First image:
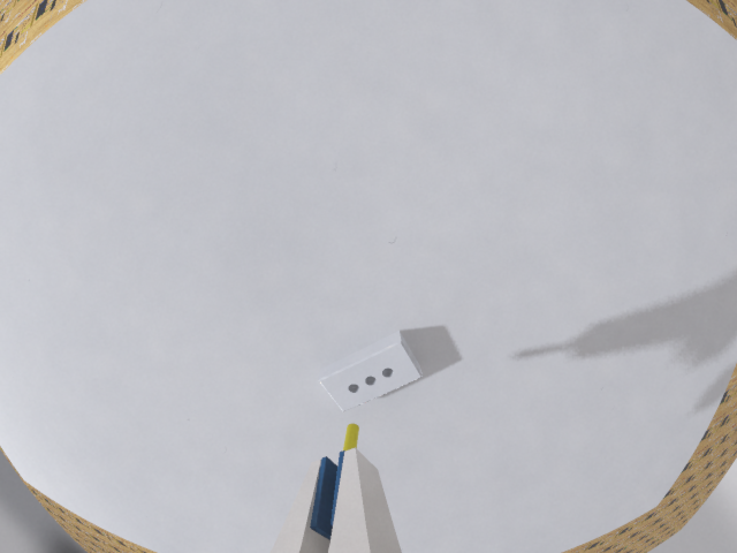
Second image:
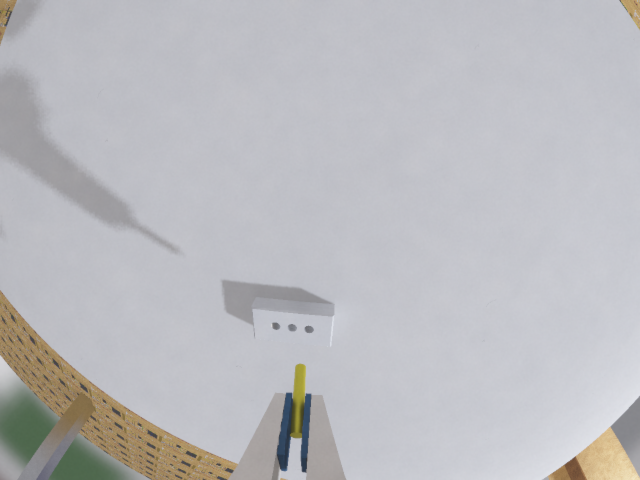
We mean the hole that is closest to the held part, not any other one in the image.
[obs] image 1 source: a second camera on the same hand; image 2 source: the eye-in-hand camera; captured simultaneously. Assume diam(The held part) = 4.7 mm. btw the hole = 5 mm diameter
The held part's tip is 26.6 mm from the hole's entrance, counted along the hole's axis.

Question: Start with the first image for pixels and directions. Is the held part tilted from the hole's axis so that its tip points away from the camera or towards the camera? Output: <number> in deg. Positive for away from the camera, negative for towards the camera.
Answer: -3
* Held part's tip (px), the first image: [353, 427]
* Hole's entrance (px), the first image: [353, 388]
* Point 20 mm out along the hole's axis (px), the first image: [351, 417]
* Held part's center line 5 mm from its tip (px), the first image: [351, 437]
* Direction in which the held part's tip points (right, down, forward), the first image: [0.07, -0.31, 0.95]
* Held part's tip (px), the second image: [300, 367]
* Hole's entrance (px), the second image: [309, 329]
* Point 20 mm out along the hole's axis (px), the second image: [304, 356]
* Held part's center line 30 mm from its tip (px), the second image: [297, 425]
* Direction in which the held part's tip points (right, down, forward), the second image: [-0.01, -0.35, 0.94]
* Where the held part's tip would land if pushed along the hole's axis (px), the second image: [307, 329]
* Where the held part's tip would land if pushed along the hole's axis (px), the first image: [355, 387]
